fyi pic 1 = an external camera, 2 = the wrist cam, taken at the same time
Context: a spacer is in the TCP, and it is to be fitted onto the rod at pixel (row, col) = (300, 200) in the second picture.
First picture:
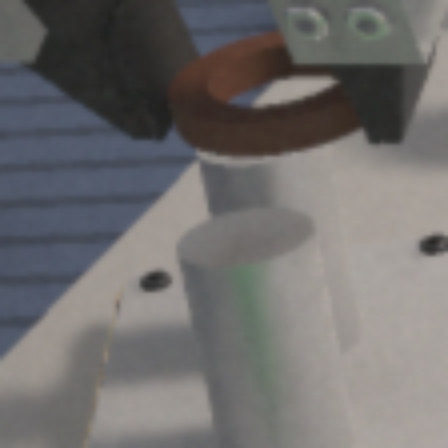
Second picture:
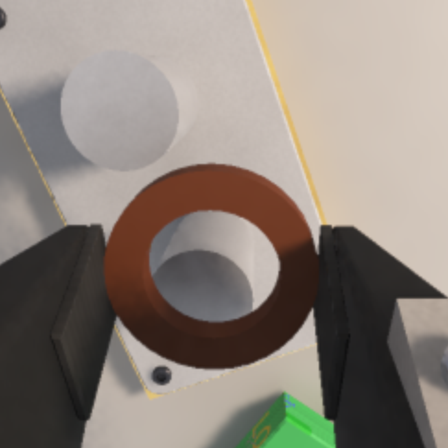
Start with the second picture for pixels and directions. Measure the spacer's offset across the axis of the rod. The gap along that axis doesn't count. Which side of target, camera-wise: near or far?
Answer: Near.

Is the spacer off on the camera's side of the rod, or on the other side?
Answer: the camera's side

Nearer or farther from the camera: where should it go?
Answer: farther

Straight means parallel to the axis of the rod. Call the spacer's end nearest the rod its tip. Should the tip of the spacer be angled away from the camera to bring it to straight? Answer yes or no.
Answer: yes

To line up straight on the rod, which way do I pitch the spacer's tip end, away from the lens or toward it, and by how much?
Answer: Away from the lens, 3°

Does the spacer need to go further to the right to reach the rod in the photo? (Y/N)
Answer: N

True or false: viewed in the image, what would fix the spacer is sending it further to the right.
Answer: False
